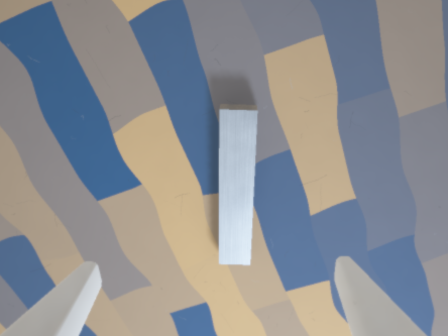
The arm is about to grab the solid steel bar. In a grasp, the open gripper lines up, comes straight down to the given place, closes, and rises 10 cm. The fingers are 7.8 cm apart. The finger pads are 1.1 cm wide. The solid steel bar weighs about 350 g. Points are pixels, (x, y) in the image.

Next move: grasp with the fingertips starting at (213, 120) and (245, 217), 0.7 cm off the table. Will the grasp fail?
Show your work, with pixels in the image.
Way in: a finger hits the solid steel bar at (241, 226).
Answer: Yes
